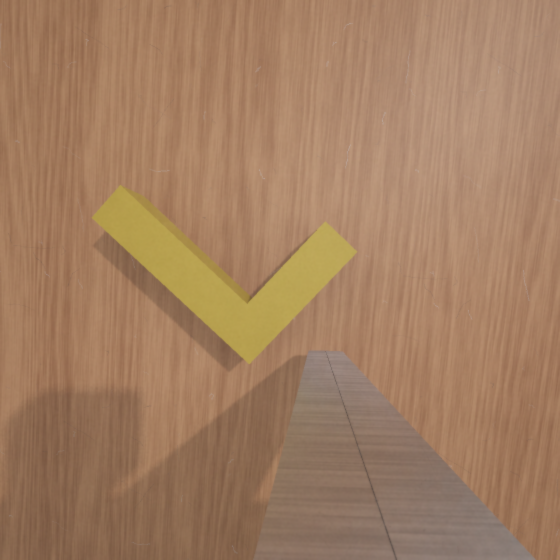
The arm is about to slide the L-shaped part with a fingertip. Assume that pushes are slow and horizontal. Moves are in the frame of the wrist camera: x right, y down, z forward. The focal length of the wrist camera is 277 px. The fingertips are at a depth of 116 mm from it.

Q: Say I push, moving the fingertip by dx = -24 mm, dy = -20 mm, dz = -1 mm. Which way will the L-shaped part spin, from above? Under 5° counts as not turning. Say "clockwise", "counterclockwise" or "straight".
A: straight
